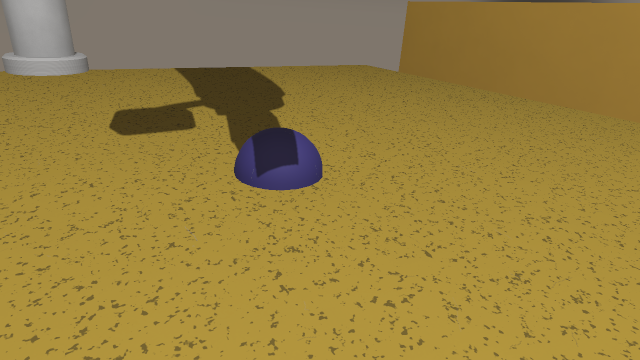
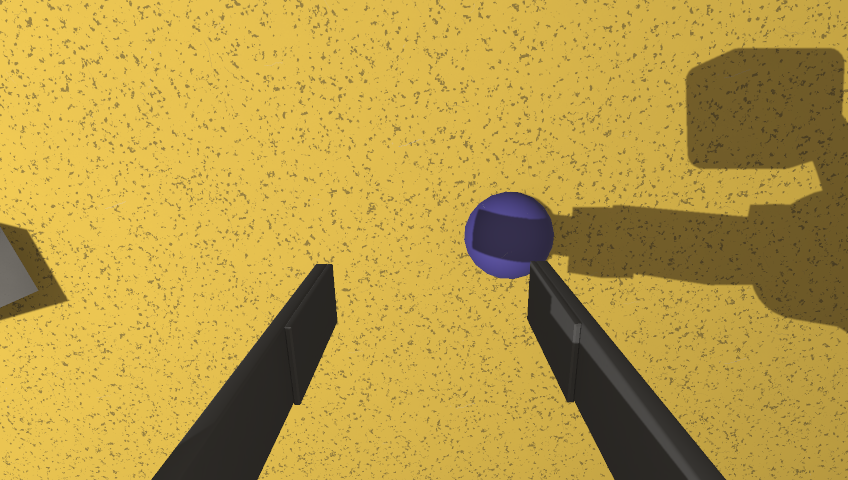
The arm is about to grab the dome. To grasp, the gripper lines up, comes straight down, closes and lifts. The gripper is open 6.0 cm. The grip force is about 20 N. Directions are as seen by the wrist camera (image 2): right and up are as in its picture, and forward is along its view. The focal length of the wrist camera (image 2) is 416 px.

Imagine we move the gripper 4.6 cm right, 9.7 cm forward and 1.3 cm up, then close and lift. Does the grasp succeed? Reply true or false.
false
